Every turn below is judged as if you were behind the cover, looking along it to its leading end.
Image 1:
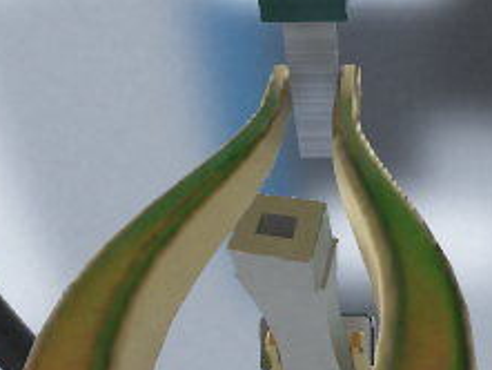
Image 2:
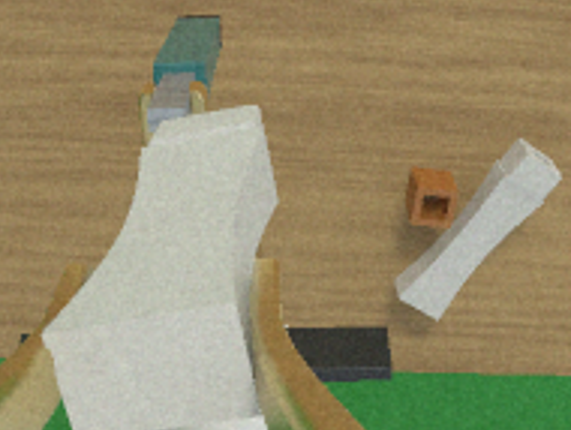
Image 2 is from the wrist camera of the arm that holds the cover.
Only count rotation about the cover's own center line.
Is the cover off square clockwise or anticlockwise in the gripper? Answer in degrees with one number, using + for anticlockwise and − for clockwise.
9
